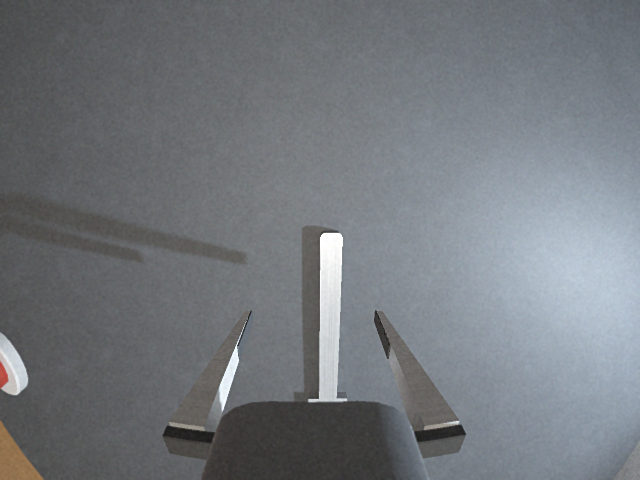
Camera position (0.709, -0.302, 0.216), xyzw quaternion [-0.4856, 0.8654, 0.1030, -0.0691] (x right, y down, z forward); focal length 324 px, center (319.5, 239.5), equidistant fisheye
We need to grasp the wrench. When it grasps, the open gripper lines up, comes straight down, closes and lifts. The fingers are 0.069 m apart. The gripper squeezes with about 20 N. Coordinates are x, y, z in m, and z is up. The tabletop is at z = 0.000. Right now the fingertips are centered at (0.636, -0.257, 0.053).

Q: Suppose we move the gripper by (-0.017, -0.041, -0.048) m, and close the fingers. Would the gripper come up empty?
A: Yes

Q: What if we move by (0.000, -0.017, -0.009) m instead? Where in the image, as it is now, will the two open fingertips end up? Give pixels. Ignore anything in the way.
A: (278, 296) and (395, 295)

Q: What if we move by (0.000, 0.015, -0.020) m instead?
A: (238, 312) and (347, 313)

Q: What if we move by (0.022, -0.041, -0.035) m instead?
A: (296, 232) and (404, 232)

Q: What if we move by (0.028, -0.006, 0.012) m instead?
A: (227, 279) and (363, 279)

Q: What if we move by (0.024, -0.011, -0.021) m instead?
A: (250, 261) and (365, 261)

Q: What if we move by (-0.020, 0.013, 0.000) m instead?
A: (254, 351) and (370, 351)

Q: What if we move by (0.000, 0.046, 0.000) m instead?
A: (194, 347) and (305, 352)
